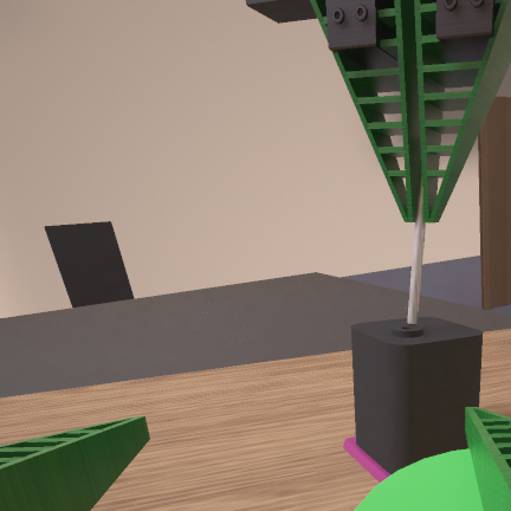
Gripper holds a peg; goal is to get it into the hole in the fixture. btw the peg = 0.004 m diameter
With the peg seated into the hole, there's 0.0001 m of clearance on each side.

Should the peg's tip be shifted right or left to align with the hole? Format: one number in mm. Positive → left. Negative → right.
2

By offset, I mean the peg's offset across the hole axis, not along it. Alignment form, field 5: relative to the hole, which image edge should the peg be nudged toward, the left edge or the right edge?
Left edge

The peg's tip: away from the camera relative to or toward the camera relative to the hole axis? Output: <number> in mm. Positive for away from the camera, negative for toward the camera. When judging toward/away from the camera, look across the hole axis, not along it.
4

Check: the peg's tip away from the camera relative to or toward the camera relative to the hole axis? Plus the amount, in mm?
away, 4 mm

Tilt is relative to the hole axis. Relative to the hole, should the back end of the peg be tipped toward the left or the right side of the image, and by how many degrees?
Toward the left side, 5 degrees

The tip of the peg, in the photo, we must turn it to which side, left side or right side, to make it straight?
right
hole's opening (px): (407, 327)
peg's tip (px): (412, 325)
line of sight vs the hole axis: 78°

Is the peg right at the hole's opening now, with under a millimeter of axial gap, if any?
yes
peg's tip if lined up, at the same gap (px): (407, 327)
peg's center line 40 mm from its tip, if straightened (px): (412, 217)
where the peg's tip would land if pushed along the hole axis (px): (412, 325)
